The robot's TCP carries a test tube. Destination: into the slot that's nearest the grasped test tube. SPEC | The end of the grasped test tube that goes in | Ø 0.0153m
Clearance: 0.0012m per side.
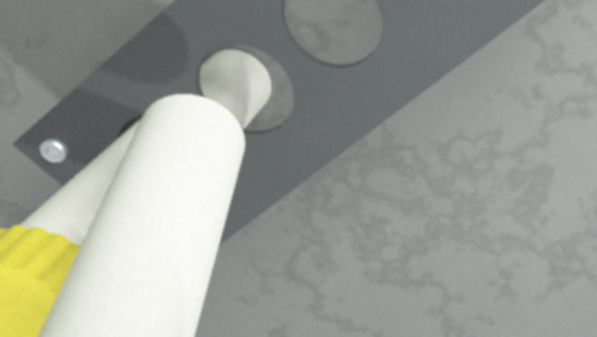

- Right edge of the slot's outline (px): [292, 90]
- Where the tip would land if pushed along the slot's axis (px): [243, 83]
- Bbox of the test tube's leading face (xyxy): [146, 96, 240, 171]

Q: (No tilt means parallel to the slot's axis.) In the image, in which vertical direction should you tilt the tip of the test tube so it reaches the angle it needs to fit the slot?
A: Down

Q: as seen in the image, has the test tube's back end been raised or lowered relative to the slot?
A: it's been lowered.
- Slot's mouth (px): [245, 90]
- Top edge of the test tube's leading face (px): [182, 96]
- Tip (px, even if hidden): [194, 134]

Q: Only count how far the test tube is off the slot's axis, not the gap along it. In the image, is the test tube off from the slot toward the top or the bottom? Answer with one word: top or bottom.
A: top

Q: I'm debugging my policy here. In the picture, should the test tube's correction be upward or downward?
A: Downward

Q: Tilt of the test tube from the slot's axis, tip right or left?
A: Left
